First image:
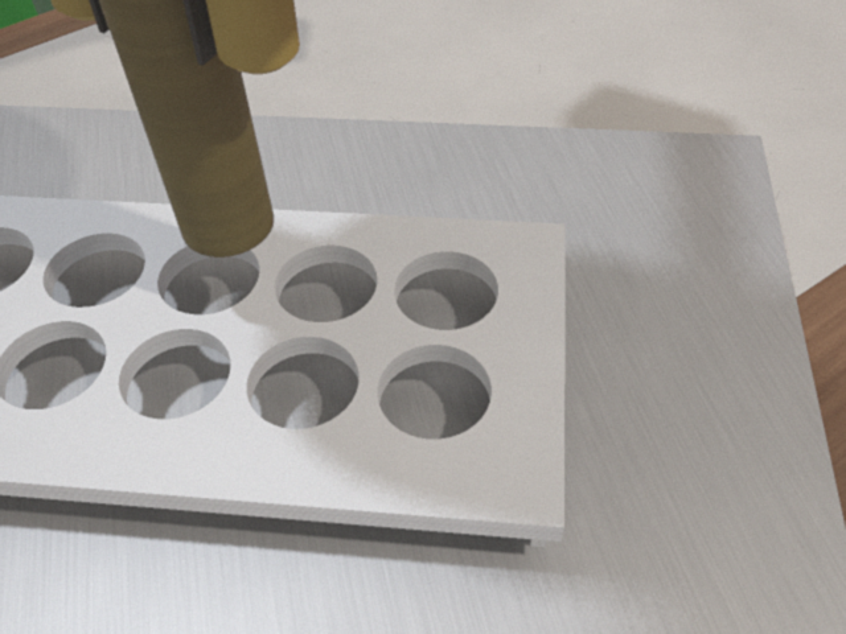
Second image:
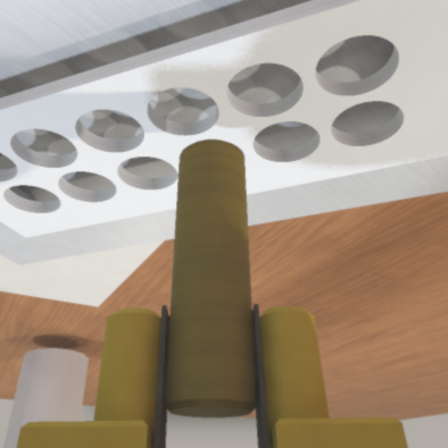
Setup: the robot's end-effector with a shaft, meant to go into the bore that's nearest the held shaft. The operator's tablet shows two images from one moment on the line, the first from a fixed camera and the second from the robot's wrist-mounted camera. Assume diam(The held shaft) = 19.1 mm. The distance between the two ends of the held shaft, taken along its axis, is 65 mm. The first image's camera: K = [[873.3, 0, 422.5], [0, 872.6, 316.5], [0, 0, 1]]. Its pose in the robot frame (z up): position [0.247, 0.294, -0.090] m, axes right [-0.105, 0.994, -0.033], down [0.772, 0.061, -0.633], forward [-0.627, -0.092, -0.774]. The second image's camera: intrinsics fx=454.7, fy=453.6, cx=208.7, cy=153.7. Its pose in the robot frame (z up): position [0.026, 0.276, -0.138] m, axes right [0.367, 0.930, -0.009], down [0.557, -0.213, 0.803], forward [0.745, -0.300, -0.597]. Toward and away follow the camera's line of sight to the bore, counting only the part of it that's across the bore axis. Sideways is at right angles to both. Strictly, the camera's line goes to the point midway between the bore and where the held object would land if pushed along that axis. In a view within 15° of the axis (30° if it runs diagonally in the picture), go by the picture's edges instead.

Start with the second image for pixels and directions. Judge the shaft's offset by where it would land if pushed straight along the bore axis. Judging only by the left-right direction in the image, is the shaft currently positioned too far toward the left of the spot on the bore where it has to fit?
No
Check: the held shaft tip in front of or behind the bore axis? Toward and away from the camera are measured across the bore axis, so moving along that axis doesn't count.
In front
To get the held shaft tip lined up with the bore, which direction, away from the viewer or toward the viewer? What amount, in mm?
Away, 1.6 mm
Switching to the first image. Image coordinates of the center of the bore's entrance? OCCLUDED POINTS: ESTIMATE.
(208, 275)
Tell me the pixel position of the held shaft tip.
(229, 227)
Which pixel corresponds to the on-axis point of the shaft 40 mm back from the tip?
(180, 60)
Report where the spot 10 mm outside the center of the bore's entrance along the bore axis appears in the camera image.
(198, 244)
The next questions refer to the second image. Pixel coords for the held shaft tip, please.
(212, 156)
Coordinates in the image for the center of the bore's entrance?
(183, 113)
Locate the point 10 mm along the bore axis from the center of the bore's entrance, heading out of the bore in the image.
(181, 137)
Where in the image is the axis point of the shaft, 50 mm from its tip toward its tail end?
(210, 335)
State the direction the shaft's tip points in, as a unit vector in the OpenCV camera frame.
[0.01, -0.80, 0.60]
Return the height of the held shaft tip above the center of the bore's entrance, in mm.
18.0 mm
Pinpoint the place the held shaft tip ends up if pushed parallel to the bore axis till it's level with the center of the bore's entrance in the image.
(212, 110)
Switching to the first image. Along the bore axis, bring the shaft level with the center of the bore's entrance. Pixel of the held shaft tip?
(245, 285)
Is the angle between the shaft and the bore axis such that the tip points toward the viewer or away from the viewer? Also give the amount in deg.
0 degrees
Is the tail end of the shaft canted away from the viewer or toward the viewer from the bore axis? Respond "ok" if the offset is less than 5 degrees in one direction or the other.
ok
